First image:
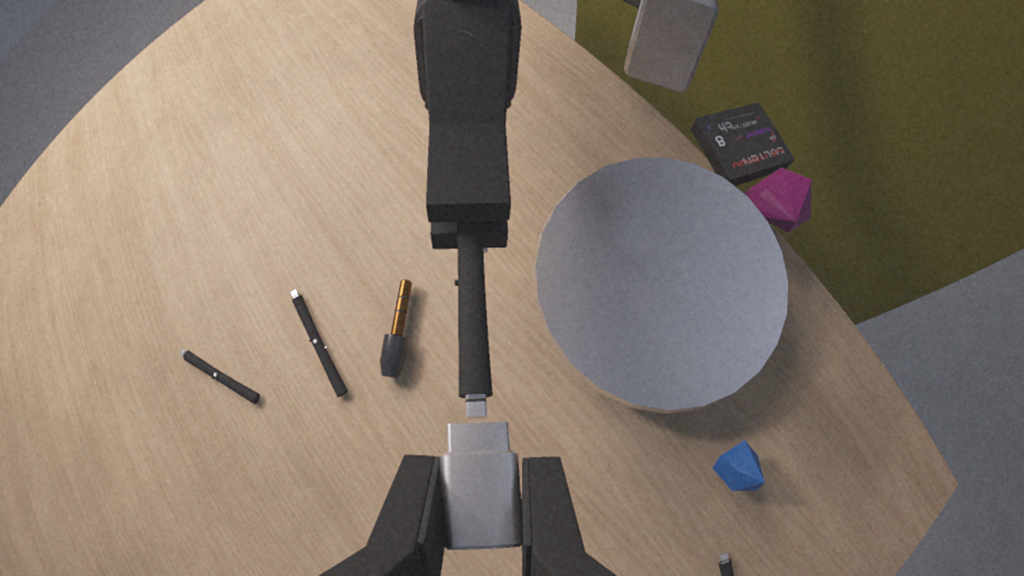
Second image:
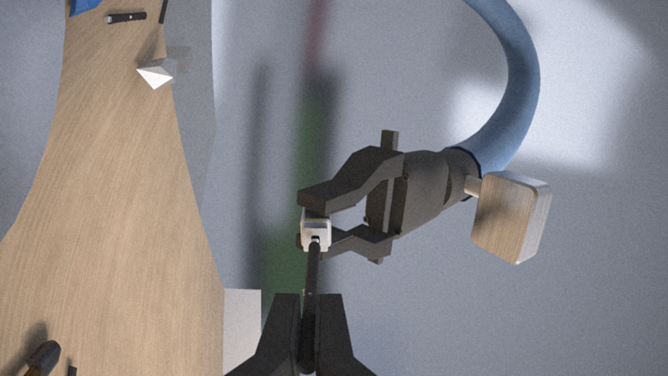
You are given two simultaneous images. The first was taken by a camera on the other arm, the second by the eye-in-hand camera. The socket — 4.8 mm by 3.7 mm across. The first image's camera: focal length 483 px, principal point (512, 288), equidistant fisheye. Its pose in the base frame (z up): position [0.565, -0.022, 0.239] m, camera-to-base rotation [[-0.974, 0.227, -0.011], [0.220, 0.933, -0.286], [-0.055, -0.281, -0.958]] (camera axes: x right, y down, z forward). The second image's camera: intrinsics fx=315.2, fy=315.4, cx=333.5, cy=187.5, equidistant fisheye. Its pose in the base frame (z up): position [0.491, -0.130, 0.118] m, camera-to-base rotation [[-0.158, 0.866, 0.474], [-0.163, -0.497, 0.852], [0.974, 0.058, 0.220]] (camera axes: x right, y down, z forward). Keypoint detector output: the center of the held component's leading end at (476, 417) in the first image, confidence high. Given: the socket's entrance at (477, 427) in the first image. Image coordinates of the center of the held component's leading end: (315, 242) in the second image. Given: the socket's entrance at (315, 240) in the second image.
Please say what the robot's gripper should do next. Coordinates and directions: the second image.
It's lined up and straight, so push it straight in.
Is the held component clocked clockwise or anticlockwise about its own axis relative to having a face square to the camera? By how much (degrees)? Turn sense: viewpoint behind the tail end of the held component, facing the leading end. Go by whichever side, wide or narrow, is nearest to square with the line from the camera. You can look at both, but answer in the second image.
Can't tell exactly from this view: somewhere between 14 degrees clockwise and 15 degrees anticlockwise. I'd look again from closer, or from another side.
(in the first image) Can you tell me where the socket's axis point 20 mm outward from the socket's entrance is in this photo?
(474, 335)
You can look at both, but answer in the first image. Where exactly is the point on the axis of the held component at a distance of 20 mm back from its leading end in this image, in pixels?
(472, 326)
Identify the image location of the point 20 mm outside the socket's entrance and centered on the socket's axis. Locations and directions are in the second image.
(313, 266)
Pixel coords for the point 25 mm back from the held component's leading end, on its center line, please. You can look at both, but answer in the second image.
(312, 277)
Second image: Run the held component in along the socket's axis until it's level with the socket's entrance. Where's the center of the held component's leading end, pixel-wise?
(315, 240)
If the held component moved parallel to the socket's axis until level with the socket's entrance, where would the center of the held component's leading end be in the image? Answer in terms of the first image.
(477, 427)
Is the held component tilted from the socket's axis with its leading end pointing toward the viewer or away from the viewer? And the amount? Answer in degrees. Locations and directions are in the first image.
0 degrees
